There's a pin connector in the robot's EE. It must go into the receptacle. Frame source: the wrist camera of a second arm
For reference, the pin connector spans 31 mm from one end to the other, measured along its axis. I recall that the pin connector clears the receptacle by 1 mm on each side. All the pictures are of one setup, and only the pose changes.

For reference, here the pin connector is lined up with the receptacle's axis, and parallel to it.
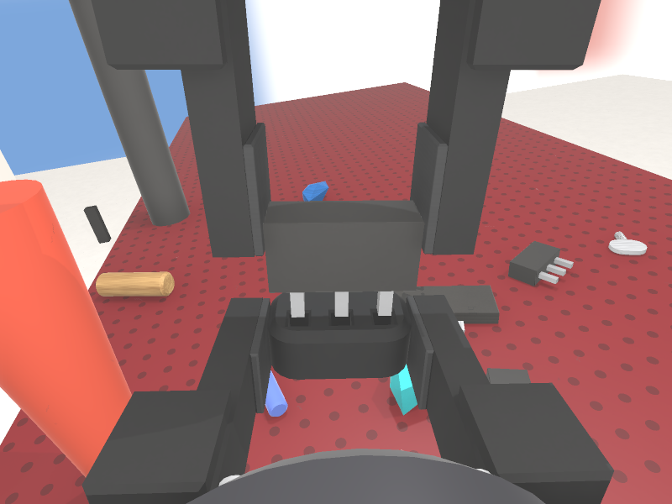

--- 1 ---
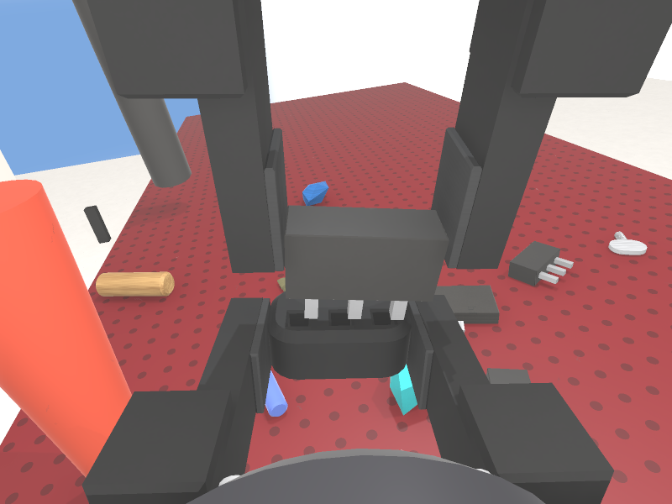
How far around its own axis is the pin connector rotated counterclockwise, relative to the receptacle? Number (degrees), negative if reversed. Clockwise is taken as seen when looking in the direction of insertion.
0
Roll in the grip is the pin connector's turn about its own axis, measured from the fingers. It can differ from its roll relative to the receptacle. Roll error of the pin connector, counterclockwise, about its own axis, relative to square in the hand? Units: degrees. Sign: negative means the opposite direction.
0

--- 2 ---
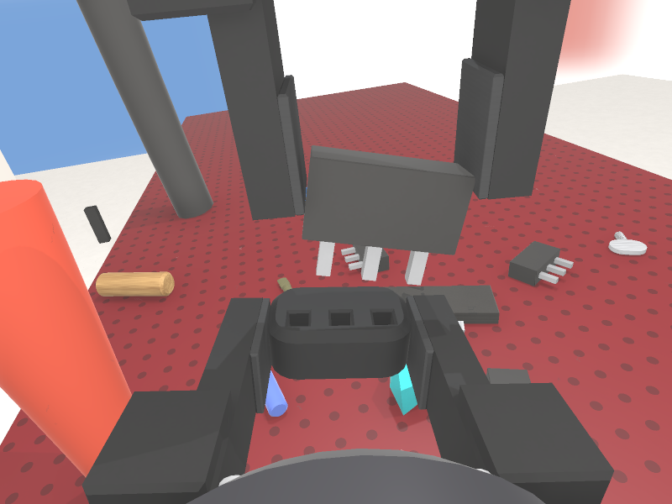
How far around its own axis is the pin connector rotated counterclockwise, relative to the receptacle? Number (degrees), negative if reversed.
0
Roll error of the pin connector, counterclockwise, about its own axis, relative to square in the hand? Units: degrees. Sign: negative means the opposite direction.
1

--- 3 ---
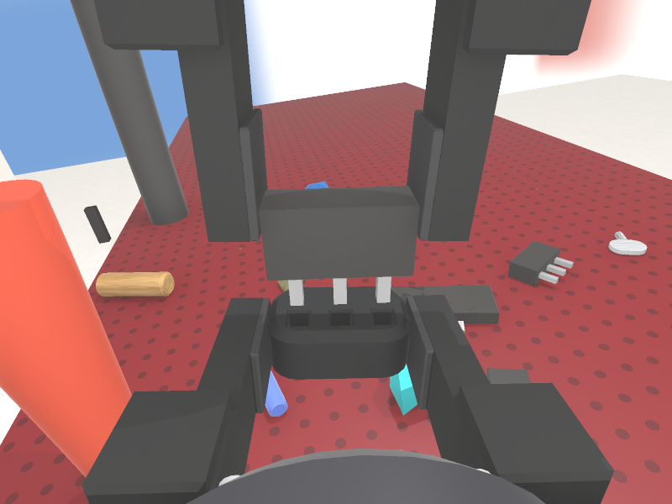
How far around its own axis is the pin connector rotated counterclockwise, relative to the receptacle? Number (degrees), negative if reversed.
0
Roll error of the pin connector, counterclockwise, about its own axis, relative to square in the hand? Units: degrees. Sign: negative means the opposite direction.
0

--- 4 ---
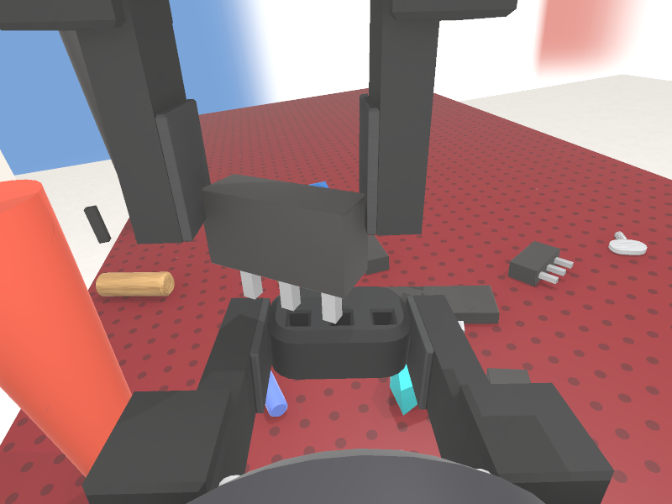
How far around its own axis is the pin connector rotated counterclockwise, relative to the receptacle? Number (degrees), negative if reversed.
-28
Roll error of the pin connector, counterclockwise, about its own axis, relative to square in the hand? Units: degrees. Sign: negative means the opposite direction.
-28

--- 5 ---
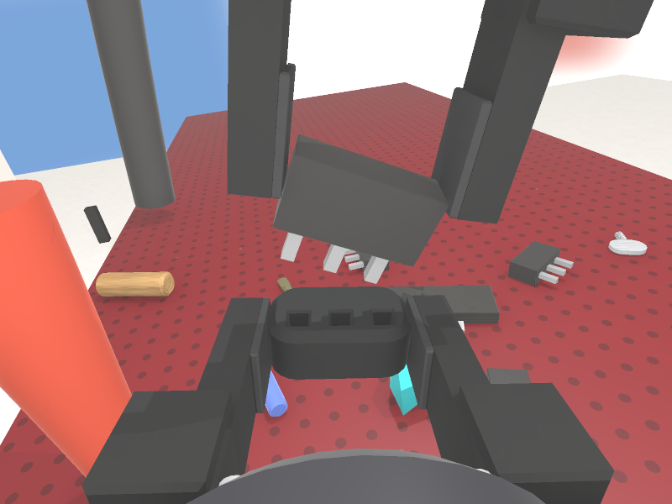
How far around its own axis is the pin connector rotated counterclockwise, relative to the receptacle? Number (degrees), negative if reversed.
0
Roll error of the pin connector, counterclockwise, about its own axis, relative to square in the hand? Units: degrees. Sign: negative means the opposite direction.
0

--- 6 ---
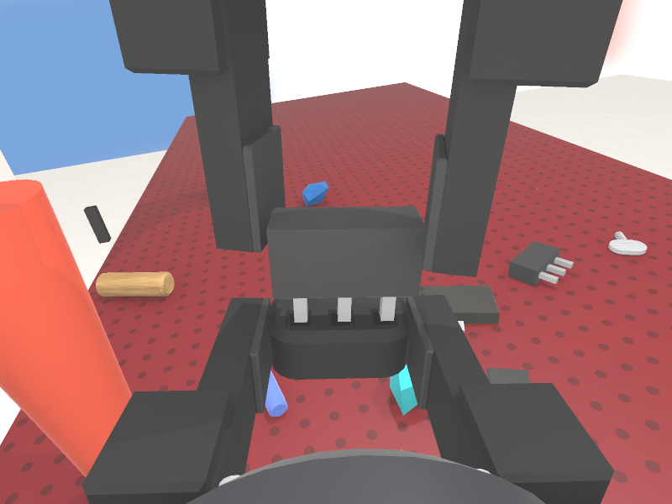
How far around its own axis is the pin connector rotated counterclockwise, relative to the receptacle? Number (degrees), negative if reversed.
0
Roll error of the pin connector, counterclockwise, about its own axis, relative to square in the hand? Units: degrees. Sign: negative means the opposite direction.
13

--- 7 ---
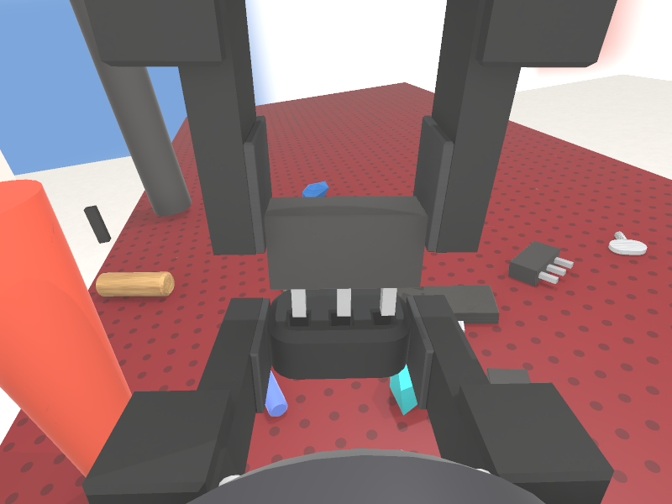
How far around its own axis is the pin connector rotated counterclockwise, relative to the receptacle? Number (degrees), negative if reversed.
0
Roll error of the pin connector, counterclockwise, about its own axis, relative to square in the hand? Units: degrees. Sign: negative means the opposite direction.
0
